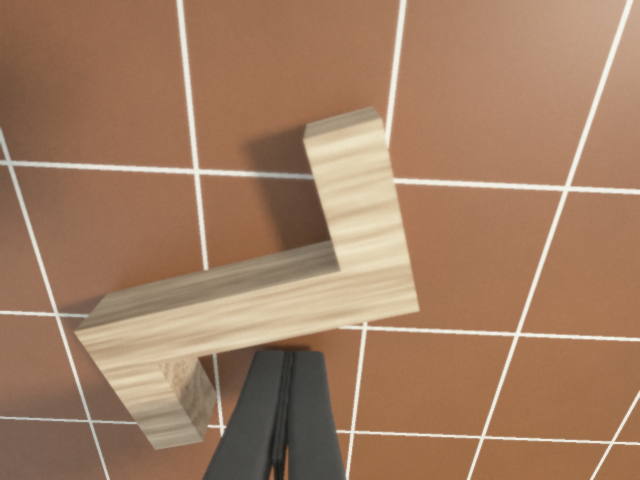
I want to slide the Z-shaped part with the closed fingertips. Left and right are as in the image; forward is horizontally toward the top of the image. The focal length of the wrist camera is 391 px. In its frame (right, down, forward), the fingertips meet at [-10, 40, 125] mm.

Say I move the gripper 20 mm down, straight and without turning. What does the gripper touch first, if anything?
The table

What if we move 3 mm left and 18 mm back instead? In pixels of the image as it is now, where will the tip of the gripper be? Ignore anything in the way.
[282, 405]
